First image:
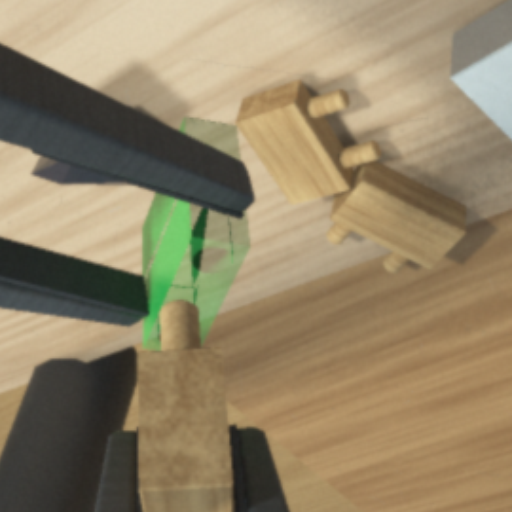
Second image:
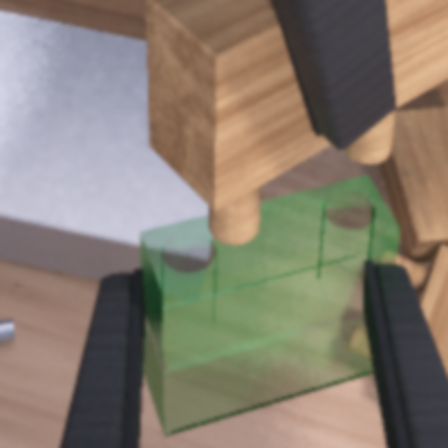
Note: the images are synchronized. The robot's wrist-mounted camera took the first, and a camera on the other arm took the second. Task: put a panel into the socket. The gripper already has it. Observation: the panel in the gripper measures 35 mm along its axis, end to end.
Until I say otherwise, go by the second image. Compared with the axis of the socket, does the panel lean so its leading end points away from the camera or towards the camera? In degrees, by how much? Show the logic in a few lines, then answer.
If it were straight, the panel would be seen about 45° from end-on
It's seen about 45° from end-on
Its back end leans 45 - 45 = 0°
Answer: 0°

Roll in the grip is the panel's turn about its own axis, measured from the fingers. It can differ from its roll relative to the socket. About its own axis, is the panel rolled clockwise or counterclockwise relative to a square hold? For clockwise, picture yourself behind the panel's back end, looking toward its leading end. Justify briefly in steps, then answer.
Across its leading end, its midline runs from (213, 239) to (383, 140)
Square in the fingers, that would run from (209, 235) to (387, 144)
So it's rolled about 3° counterclockwise
Answer: counterclockwise

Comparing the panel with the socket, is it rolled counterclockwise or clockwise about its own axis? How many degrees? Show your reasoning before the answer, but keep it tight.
Across its leading end, its midline runs from (213, 239) to (383, 140)
Matched to the socket, that would run from (196, 214) to (403, 162)
So it's rolled about 19° counterclockwise
Answer: counterclockwise, 19°
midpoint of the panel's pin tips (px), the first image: (183, 348)
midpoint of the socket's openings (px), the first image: (194, 300)
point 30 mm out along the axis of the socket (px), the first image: (203, 457)
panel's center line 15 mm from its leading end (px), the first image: (187, 426)
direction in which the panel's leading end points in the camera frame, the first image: [-0.02, -0.67, 0.74]
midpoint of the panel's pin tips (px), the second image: (302, 187)
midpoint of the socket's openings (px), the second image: (270, 229)
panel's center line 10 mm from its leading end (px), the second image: (306, 129)
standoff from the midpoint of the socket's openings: 7.8 mm
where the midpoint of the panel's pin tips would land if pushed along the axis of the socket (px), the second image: (299, 230)
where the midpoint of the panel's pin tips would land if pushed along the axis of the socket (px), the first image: (181, 311)
